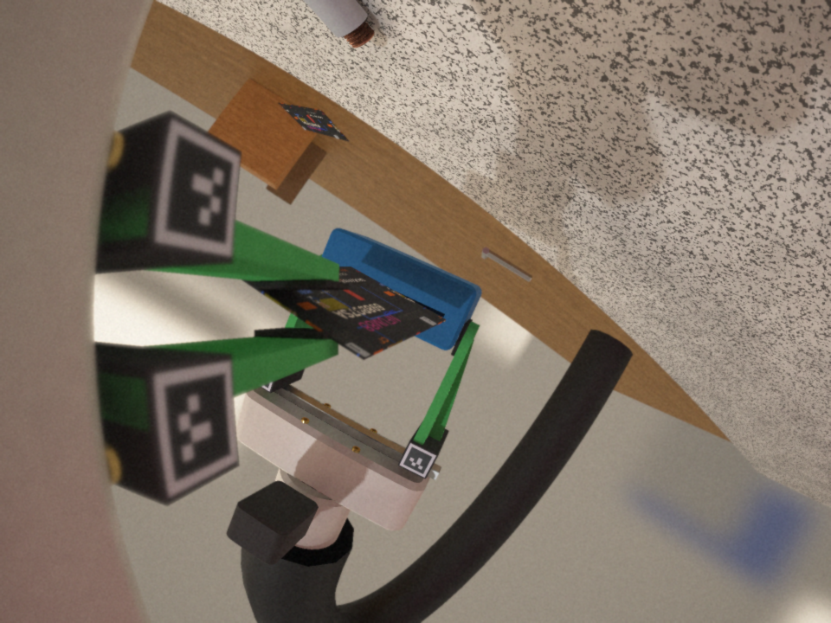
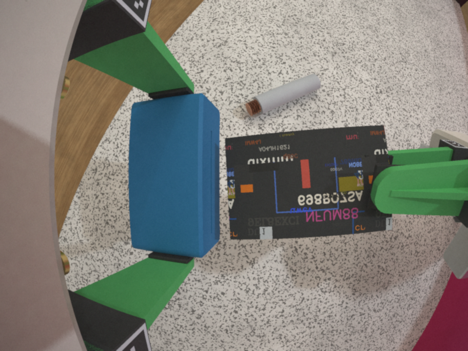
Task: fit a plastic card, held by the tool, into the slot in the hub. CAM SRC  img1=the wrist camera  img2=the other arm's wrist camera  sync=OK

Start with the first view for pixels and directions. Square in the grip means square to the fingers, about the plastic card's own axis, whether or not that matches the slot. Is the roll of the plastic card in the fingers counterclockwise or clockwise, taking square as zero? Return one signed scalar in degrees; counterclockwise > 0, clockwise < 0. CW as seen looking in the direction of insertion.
-28
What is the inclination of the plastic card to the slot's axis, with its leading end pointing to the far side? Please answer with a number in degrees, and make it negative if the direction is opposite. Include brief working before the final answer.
If it were straight, the plastic card would be seen about 16° from end-on
It's seen about 21° from end-on
Its tail end leans 21 - 16 = 5° to the far side, so its leading end points to the near side
Answer: -5
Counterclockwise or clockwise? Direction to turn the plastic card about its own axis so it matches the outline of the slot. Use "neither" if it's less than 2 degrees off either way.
Counterclockwise
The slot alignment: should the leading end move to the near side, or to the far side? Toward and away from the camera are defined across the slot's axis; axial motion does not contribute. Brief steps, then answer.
The first view: leading end at (396, 292), slot at (394, 292)
The second view: leading end at (227, 188), slot at (211, 182)
Let g be the gap along the axis, d the offset away from the first view's camera, and s the offset downward in the first view
s ≈ 0.2 mm
In the first view it looks -1.1 mm out along the axis: 0.28 g + 0.96 d = -1.1
In the second view it looks 8.6 mm out along the axis: 0.96 g - 0.15 d - 0.25 s = 8.6
Solving: g = 8.4 mm, d = -3.6 mm
Answer: Far side
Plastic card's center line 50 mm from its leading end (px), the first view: (346, 300)
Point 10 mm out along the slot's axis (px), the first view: (388, 292)
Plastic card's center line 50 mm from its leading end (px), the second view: (324, 182)
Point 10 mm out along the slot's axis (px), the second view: (229, 182)
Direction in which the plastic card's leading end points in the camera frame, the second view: [-0.96, 0.07, 0.26]
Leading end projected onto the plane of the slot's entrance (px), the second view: (212, 188)
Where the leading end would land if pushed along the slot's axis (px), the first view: (401, 292)
